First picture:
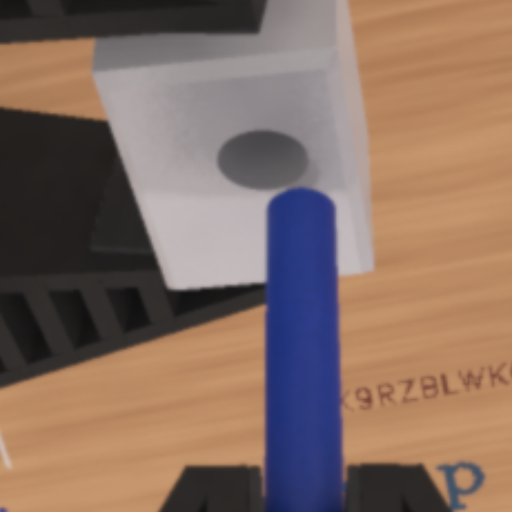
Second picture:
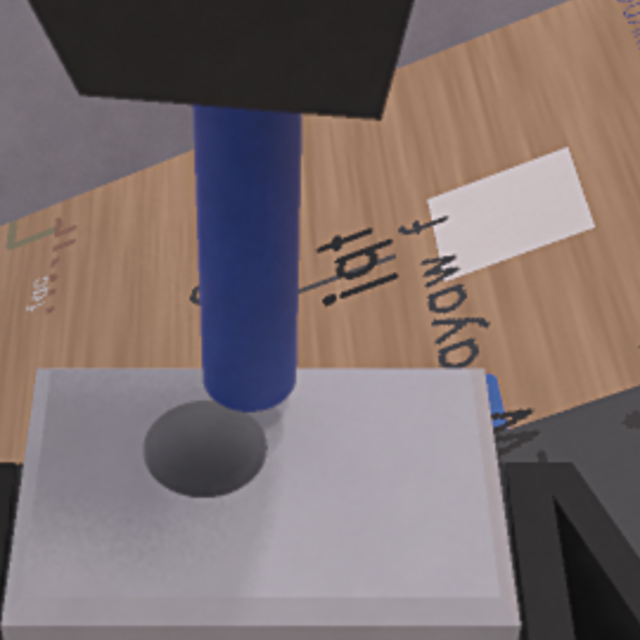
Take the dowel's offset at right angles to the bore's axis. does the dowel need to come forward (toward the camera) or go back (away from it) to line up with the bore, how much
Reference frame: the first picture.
forward, 2 mm

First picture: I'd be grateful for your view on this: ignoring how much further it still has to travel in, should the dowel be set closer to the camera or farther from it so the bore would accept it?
closer

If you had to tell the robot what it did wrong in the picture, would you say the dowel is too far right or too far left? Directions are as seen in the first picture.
I'd say it's too far right.

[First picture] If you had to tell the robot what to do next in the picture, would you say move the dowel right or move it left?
I'd say move it left.
